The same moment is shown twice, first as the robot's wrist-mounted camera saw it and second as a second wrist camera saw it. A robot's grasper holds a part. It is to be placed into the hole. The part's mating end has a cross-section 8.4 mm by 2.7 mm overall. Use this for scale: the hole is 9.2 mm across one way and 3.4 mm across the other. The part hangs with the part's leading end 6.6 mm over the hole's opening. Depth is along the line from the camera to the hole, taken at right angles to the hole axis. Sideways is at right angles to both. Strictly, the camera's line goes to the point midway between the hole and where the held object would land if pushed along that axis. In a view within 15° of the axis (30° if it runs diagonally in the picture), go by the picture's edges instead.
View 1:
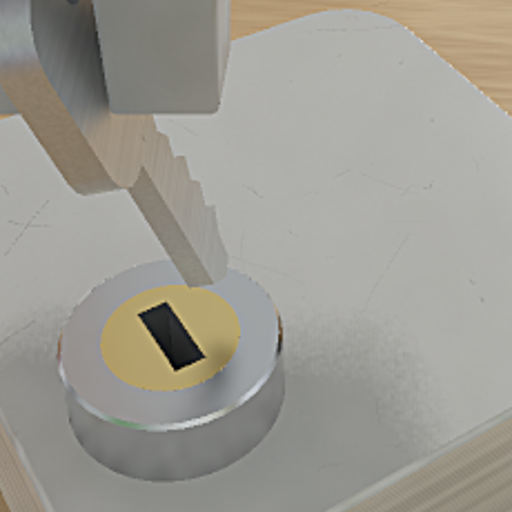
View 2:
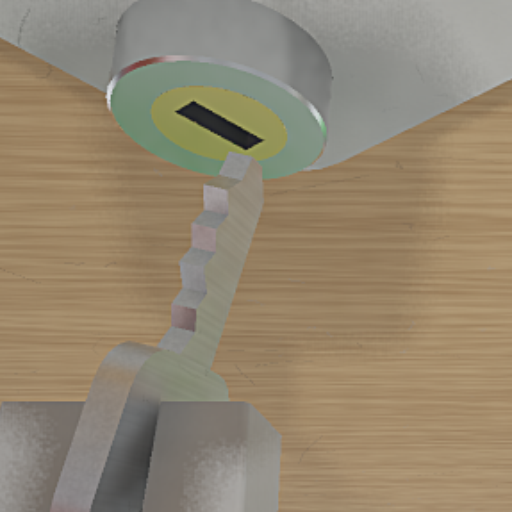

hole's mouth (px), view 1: [170, 335]
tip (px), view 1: [215, 268]
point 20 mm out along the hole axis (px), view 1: [153, 193]
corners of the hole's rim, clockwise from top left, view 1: [137, 314], [166, 301], [206, 357], [175, 372]
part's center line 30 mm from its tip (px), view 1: [97, 69]
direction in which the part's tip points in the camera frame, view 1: [0.24, 0.67, 0.70]
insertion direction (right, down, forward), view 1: [-0.03, 0.79, 0.61]
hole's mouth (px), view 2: [220, 126]
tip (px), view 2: [245, 159]
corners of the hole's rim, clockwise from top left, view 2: [174, 111], [193, 100], [264, 140], [245, 150]
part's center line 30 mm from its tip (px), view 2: [159, 424]
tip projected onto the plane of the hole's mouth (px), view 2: [251, 107]
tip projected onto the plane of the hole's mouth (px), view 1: [219, 312]

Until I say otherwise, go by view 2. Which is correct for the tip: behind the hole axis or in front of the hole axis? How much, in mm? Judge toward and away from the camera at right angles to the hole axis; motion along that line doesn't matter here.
in front, 4.9 mm

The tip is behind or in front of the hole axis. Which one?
in front

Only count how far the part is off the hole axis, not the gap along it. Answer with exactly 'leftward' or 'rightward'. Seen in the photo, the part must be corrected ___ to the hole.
leftward

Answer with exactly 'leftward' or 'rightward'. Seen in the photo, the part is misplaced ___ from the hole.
rightward

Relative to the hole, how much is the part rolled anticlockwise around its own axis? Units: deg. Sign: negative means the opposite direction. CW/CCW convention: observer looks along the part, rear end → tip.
-34

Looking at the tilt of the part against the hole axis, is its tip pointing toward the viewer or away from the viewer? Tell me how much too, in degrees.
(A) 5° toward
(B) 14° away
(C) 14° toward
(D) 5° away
C

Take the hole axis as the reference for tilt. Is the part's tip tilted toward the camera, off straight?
Yes.

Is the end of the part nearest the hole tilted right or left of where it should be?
right

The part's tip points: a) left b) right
b
